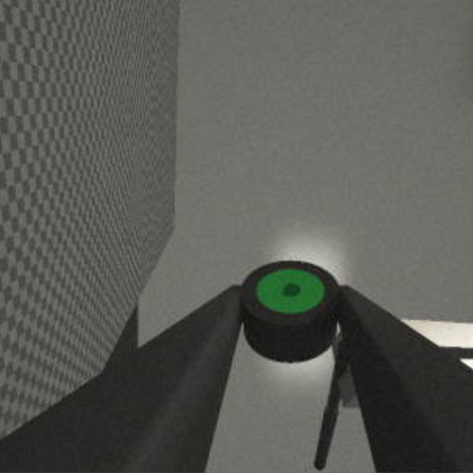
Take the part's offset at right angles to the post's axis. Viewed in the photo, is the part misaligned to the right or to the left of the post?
Left

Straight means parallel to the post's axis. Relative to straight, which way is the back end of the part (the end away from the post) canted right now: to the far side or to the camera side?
Far side

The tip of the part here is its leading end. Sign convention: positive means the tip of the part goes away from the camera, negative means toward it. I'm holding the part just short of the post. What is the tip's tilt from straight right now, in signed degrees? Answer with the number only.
-13

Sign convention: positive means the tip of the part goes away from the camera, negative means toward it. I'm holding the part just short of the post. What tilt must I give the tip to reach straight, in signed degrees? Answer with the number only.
13
